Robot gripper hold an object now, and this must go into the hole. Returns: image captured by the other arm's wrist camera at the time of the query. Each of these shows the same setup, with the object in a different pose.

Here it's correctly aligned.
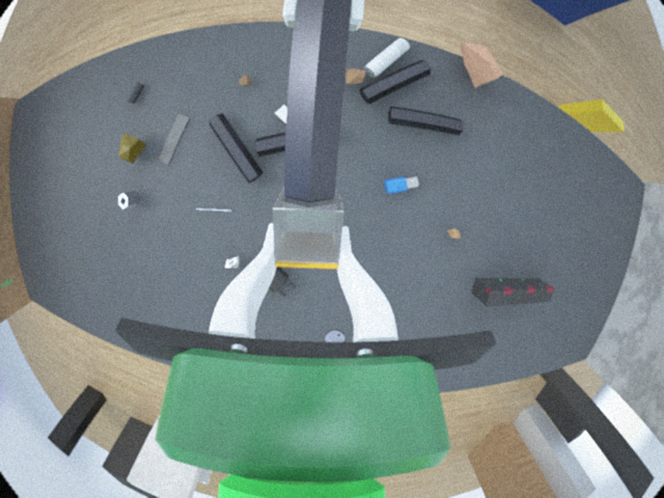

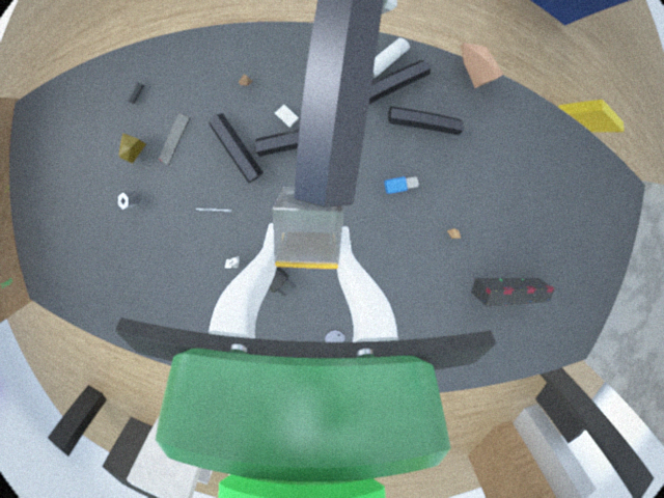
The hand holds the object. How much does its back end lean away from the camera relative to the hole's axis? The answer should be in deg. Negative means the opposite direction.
0
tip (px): (323, 197)
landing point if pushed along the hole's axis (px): (322, 211)
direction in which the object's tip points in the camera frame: [-0.13, 0.87, 0.47]

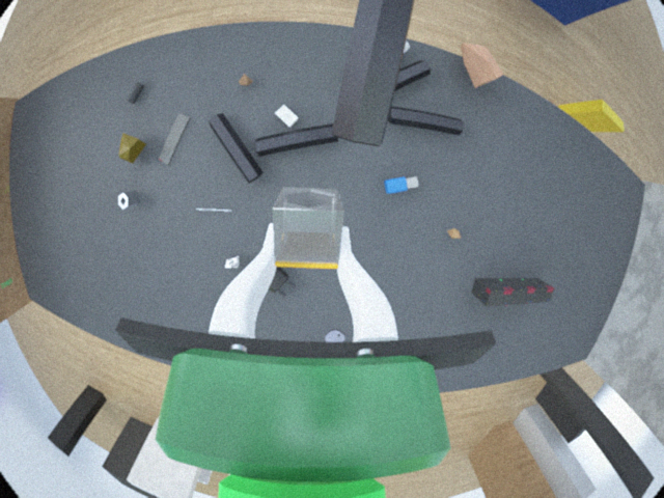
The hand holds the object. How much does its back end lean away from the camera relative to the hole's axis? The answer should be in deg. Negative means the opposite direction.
-5
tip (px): (357, 139)
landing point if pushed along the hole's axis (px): (351, 195)
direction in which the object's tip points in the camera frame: [-0.18, 0.83, 0.53]

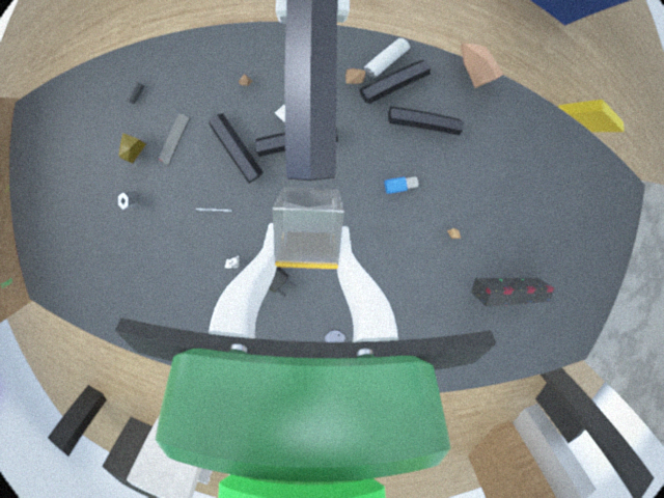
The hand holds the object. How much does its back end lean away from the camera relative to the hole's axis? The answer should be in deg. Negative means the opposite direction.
+3
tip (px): (311, 176)
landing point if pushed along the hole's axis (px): (310, 194)
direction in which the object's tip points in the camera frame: [-0.01, 0.90, 0.43]

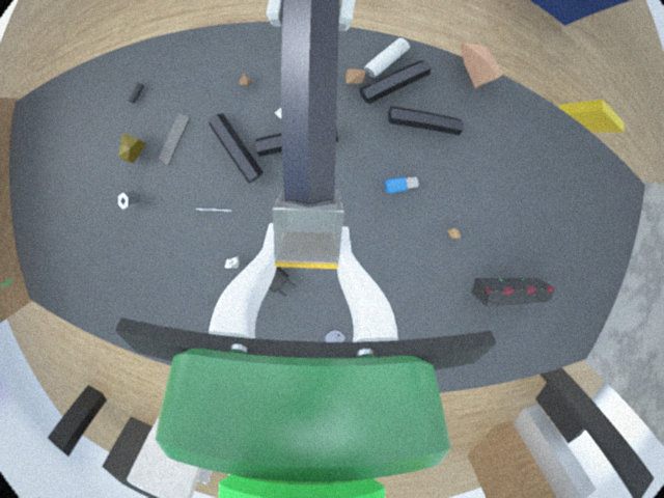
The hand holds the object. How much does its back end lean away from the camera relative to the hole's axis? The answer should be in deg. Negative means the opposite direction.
-1
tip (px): (309, 195)
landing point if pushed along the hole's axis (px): (309, 197)
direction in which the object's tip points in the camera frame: [-0.02, 0.87, 0.49]

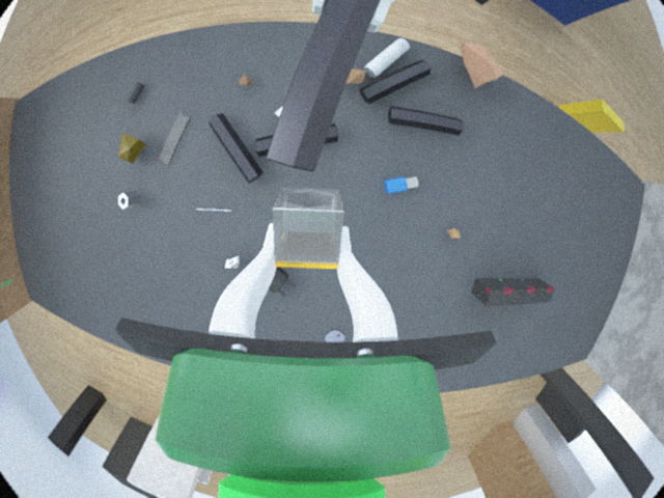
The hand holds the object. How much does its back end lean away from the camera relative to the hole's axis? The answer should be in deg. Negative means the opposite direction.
+6
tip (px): (289, 164)
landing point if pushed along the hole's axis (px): (288, 194)
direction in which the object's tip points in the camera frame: [-0.32, 0.89, 0.33]

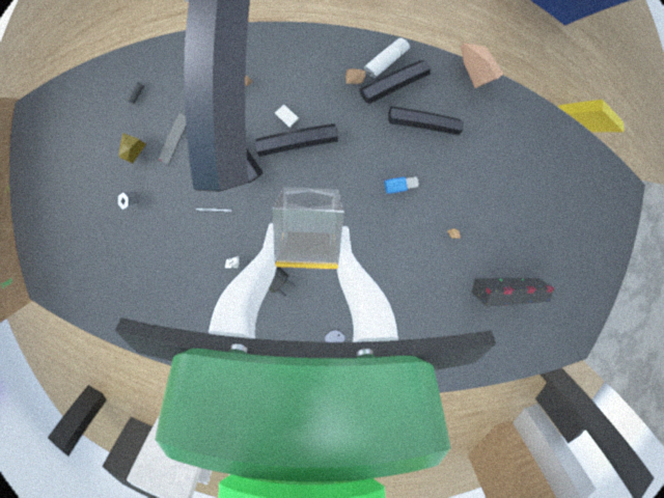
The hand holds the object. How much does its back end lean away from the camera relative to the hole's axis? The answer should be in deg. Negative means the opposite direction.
-4
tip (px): (221, 182)
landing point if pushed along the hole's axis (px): (223, 206)
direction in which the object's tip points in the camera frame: [-0.06, 0.85, 0.53]

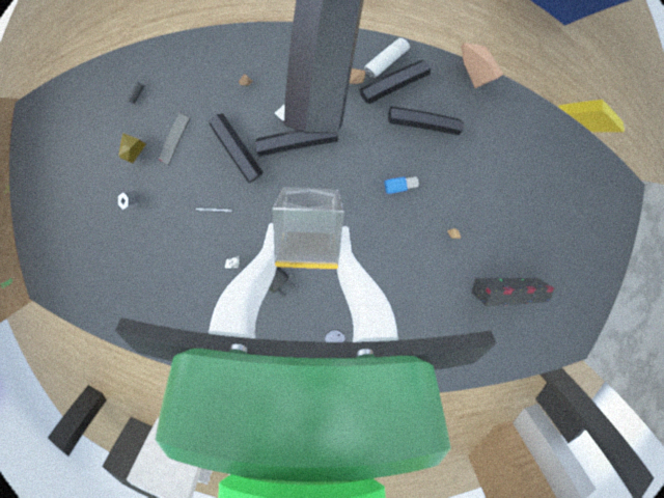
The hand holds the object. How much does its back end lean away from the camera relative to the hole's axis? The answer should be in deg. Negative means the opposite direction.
-15
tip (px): (313, 125)
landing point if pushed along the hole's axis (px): (309, 200)
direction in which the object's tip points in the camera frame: [-0.14, 0.73, 0.67]
